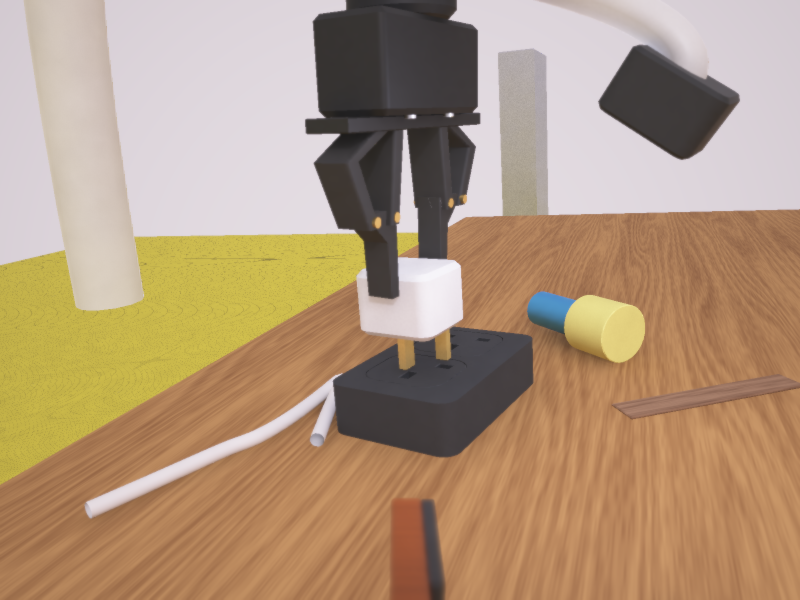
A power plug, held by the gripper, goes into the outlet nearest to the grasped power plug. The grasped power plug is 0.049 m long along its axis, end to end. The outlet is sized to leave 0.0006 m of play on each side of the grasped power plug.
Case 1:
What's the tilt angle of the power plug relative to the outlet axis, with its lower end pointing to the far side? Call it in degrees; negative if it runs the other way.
0
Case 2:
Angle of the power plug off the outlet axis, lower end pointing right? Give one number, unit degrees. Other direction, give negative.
0
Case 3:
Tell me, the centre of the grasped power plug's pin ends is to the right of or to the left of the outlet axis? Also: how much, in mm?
Left, 0.2 mm
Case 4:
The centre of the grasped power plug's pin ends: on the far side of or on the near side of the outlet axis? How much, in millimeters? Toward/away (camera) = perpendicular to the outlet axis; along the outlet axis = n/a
Far side, 0.1 mm
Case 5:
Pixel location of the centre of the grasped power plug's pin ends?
[415, 362]
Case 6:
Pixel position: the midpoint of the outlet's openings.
[416, 369]
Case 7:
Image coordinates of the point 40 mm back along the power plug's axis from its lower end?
[409, 284]
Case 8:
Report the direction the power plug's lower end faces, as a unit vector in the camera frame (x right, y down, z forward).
[0.07, 0.97, 0.25]
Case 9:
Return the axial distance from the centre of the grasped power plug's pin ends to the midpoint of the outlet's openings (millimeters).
3.7 mm
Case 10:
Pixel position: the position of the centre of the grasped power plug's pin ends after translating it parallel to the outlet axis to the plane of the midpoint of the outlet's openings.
[415, 369]
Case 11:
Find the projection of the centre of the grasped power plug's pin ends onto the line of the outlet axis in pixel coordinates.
[415, 362]
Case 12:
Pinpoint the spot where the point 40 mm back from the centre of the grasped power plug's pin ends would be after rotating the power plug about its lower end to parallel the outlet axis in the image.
[409, 284]
